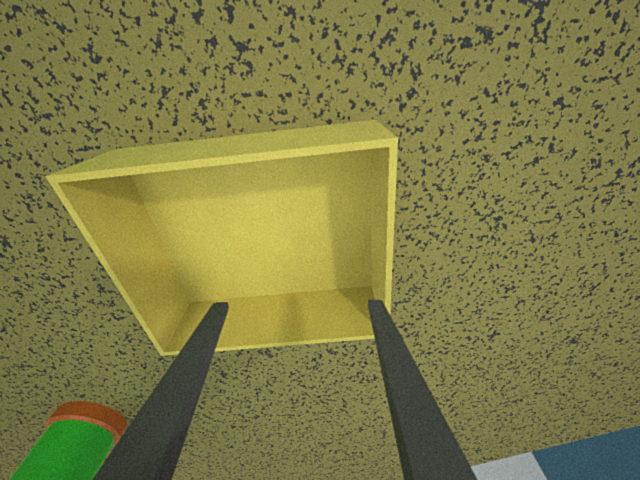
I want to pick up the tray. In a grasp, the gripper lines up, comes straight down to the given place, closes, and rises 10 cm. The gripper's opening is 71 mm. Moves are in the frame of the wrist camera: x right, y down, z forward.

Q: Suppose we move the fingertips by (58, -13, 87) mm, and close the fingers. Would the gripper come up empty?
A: No.

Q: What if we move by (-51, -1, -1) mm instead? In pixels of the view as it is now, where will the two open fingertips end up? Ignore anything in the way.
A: (127, 303) and (267, 301)

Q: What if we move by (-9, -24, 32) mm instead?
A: (230, 254) and (343, 253)
